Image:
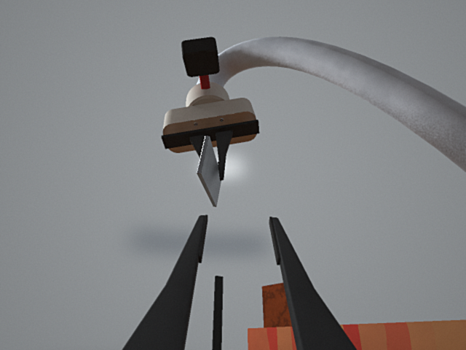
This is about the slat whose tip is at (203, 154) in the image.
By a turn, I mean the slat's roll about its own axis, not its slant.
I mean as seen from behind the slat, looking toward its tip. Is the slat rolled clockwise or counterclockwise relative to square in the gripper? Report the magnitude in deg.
18° counterclockwise
